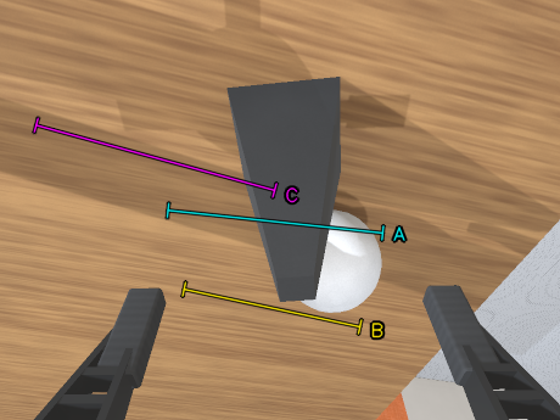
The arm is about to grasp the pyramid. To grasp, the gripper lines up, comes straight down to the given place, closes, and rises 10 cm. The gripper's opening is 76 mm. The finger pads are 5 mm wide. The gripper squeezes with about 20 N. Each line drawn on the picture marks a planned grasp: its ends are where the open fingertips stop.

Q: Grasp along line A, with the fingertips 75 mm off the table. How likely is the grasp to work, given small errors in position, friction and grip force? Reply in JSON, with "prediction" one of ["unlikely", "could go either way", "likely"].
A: {"prediction": "likely"}
